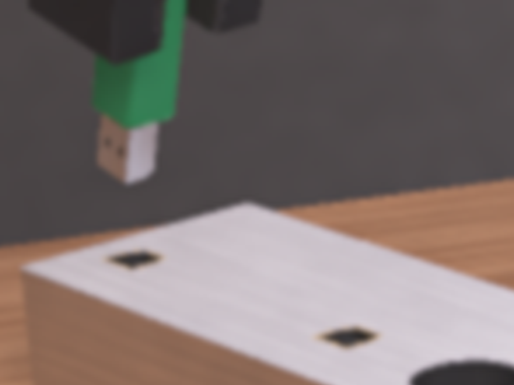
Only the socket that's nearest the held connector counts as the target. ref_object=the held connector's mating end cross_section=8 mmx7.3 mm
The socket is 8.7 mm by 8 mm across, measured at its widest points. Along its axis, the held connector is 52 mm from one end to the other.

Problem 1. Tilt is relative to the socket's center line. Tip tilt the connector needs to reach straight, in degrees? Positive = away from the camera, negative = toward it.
-14°
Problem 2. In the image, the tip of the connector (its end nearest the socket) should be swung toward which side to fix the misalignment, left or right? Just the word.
right
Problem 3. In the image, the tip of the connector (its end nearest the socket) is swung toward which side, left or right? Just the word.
left
